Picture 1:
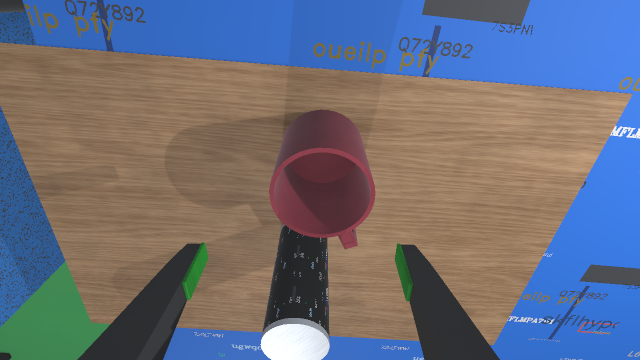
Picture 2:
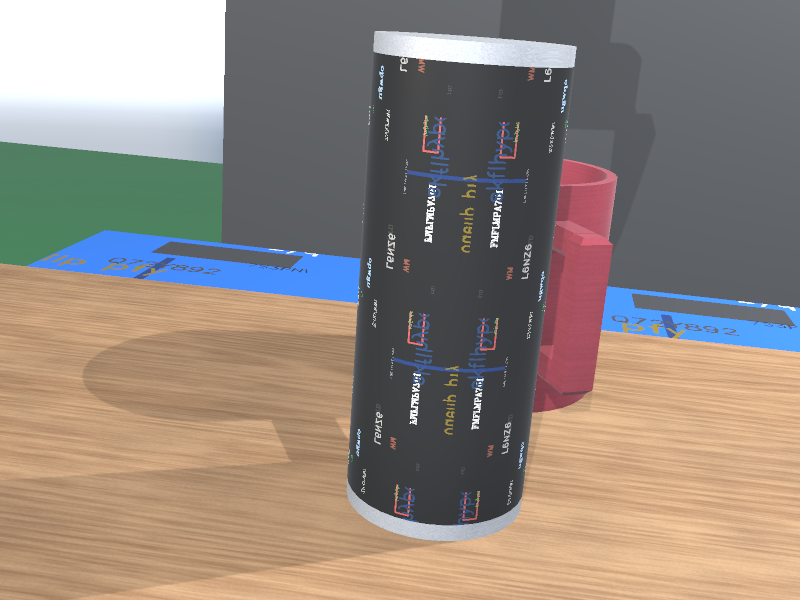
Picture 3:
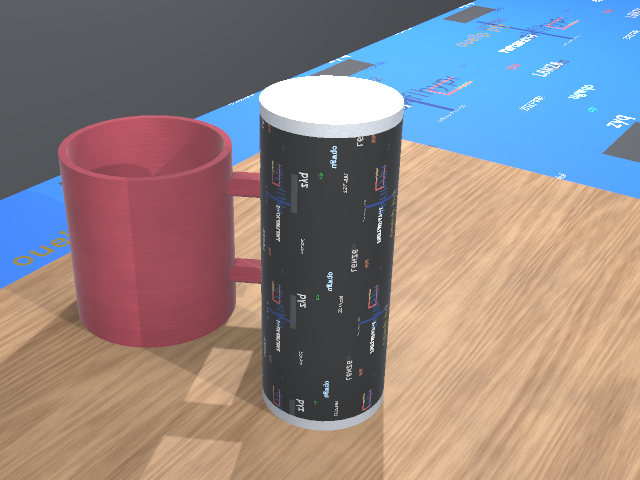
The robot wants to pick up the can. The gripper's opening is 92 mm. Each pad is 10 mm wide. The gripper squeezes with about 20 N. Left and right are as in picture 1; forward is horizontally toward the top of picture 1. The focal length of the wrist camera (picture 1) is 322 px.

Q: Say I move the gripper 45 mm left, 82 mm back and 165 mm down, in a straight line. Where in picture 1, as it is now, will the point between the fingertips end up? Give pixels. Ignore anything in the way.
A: (270, 203)

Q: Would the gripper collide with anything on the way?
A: Yes

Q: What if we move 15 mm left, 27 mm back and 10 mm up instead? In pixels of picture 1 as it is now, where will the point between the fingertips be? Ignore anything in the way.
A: (272, 305)

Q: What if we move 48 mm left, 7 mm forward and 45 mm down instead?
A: (225, 190)

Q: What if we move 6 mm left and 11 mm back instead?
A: (289, 267)

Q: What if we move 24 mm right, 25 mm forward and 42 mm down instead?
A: (347, 165)

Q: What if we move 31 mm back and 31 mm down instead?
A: (305, 255)

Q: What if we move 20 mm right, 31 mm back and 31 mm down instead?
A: (338, 254)

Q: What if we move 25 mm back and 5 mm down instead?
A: (303, 279)

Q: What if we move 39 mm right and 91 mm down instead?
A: (361, 165)
